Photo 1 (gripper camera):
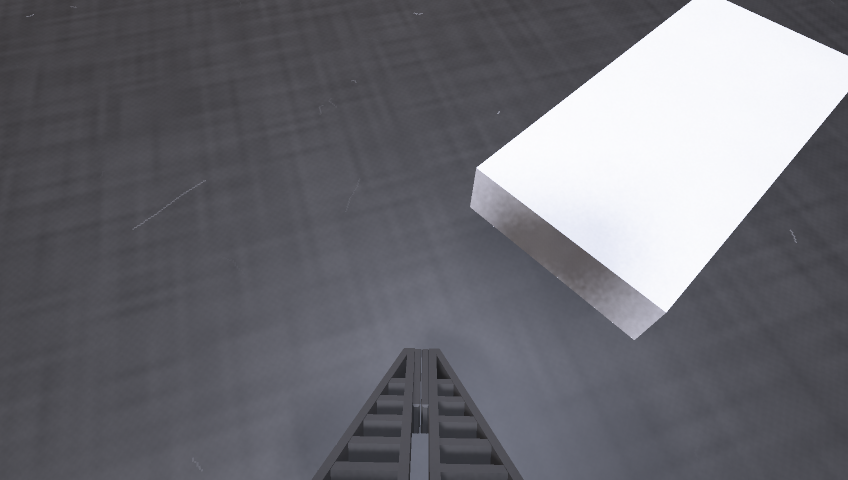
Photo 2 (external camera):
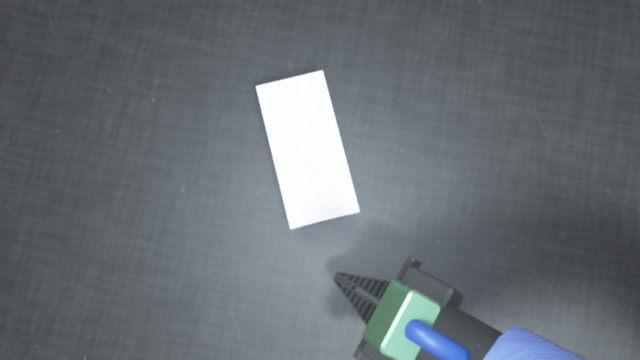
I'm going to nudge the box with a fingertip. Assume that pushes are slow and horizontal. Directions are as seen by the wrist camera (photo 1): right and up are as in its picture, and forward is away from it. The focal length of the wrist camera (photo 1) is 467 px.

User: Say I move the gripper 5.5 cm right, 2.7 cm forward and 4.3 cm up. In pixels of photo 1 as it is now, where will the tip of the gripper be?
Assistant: [604, 197]

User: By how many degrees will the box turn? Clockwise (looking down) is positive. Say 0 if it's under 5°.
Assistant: 0
